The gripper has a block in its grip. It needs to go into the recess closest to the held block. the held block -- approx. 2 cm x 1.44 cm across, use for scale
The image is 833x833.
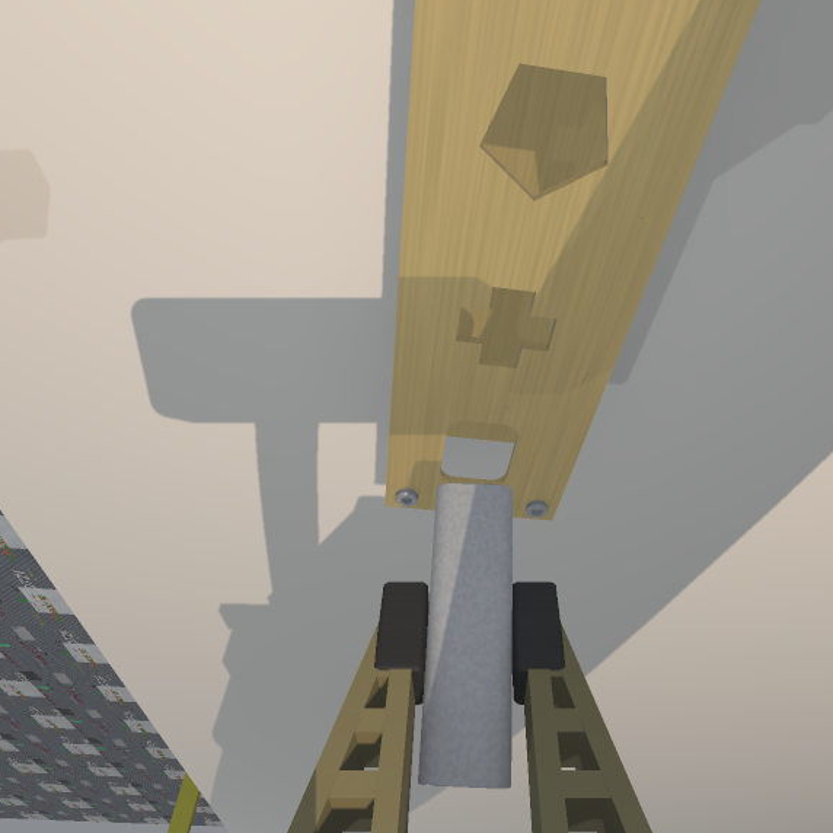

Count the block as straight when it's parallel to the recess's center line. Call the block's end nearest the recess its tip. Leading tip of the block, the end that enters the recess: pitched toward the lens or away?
Toward the lens

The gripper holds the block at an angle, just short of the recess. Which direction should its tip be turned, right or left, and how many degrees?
Left, 2 degrees

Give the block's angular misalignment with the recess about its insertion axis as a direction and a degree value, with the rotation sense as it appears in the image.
anticlockwise 8 deg

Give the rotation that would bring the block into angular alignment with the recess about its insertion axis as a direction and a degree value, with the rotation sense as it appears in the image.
clockwise 8 deg

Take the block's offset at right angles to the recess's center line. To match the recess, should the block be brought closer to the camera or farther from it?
Farther

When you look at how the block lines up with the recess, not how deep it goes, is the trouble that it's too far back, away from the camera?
No

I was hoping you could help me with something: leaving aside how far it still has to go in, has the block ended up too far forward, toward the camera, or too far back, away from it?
forward

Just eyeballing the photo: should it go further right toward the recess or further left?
It should go further right.

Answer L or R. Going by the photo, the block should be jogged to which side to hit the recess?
R
